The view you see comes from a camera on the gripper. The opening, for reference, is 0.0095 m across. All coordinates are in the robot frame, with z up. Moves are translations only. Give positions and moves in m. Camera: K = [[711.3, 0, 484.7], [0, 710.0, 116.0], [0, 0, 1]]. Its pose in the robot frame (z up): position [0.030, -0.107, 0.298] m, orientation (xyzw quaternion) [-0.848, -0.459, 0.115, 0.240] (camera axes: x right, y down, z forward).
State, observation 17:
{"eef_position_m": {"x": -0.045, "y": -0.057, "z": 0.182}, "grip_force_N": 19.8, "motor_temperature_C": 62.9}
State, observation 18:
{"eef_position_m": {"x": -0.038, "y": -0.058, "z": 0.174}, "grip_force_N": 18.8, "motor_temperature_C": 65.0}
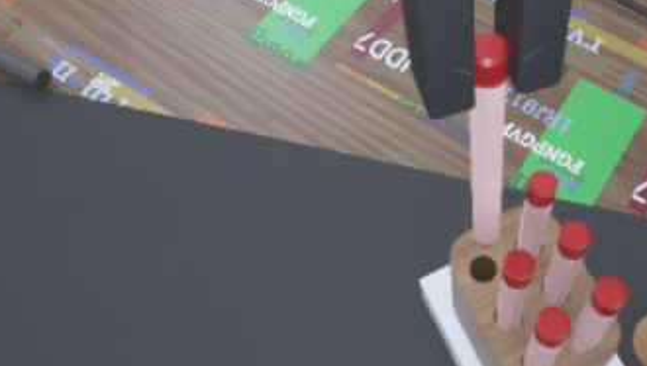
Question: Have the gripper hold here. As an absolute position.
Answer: {"x": -0.038, "y": -0.058, "z": 0.174}
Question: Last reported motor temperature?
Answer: 65.0 C
